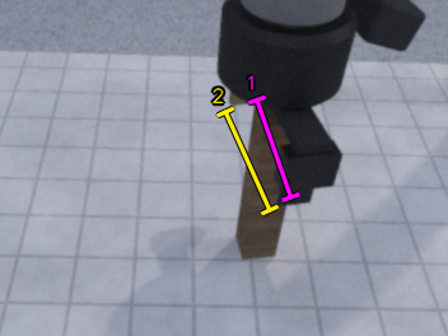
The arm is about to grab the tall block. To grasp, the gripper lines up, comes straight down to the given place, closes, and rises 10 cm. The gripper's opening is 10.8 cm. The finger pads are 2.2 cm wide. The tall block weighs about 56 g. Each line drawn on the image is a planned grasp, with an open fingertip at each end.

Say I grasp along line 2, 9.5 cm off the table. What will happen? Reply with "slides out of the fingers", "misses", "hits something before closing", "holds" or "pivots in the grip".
holds
